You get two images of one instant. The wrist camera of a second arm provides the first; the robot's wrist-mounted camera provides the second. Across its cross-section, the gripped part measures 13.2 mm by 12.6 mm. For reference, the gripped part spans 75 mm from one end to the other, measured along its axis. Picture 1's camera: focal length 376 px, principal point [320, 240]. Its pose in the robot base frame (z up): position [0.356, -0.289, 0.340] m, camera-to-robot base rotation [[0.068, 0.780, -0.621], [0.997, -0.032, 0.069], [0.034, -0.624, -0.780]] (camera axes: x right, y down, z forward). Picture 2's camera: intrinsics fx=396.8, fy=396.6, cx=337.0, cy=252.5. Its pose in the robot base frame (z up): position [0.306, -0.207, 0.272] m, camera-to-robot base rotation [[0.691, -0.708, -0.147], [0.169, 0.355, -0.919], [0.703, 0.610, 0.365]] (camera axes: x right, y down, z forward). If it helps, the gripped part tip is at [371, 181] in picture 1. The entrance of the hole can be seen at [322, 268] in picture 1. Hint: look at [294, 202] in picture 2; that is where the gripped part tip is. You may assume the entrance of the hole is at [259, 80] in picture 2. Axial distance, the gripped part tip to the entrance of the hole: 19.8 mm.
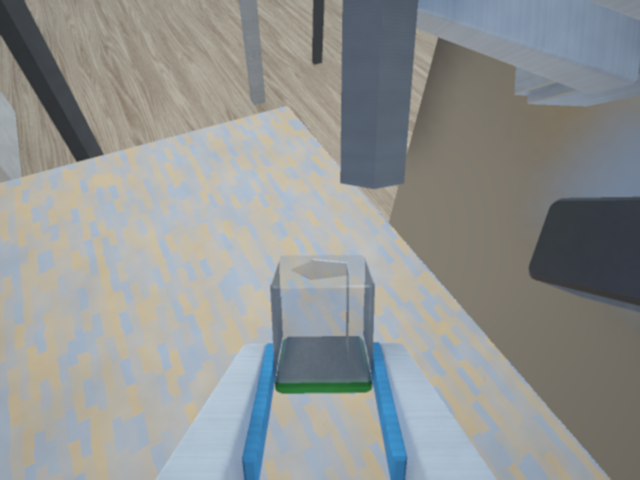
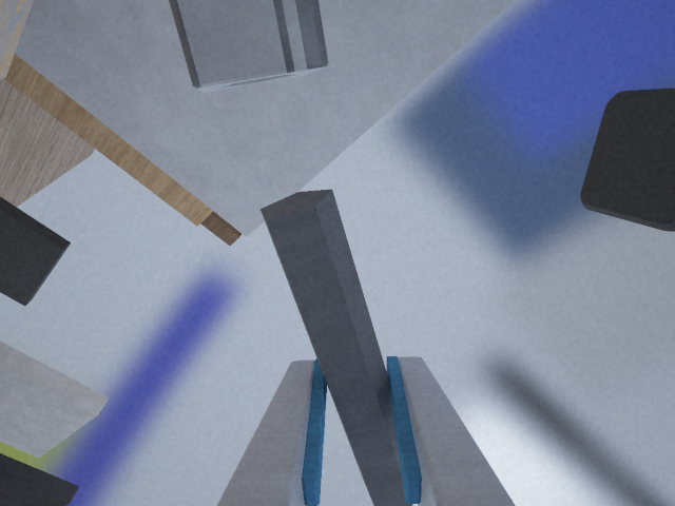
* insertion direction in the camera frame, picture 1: [0.01, 0.96, 0.26]
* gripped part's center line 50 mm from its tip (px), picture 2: [367, 415]
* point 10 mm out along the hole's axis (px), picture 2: [272, 139]
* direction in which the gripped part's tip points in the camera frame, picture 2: [-0.27, -0.88, -0.39]
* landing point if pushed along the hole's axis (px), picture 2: [267, 76]
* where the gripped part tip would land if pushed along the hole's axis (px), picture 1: [369, 268]
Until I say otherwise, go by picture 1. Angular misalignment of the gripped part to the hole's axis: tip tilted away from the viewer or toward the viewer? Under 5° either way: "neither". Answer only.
away
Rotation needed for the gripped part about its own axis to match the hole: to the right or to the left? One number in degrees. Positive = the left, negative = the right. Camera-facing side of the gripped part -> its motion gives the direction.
+15.1
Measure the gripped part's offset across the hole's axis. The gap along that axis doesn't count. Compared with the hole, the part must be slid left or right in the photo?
Left
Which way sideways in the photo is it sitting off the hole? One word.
right
